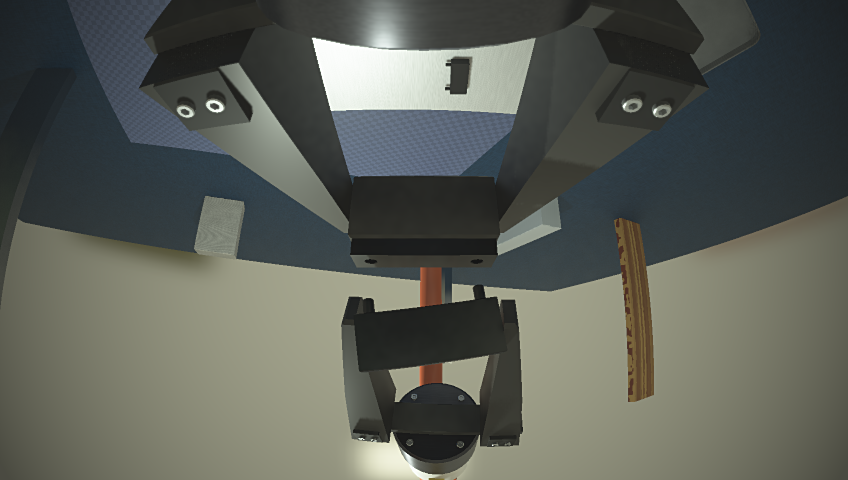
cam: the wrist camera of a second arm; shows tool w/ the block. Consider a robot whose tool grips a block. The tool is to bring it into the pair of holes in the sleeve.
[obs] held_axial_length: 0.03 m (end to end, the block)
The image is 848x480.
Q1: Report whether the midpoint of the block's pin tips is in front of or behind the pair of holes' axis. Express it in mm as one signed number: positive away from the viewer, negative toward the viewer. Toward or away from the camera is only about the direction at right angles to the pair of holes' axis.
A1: -2.8
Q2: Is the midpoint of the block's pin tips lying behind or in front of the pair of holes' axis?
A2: In front
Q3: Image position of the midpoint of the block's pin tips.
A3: (423, 292)
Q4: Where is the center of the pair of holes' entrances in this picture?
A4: (424, 261)
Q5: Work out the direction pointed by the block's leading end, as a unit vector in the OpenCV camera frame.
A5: [-0.14, -0.91, 0.38]
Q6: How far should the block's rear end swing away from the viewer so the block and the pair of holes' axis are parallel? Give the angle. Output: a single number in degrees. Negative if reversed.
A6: 0
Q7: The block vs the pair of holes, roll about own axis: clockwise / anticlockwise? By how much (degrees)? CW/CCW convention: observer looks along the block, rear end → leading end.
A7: 3 degrees clockwise
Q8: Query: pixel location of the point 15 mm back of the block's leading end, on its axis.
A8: (428, 328)
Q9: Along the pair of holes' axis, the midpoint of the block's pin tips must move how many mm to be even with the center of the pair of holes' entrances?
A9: 14.7 mm
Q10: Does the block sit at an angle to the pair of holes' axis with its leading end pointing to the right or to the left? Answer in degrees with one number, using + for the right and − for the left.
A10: -8
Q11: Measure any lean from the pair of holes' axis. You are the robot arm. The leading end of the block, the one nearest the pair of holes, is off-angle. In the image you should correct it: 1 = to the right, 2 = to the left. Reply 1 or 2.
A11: 1
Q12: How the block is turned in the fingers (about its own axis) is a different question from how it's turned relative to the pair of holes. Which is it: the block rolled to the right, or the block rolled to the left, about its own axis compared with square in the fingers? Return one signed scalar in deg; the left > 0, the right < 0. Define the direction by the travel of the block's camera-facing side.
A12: -7
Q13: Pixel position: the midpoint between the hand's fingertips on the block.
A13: (429, 310)
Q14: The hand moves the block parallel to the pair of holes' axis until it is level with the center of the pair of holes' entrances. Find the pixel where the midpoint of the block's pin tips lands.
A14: (423, 259)
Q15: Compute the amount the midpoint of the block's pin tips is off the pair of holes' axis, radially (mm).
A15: 2.8
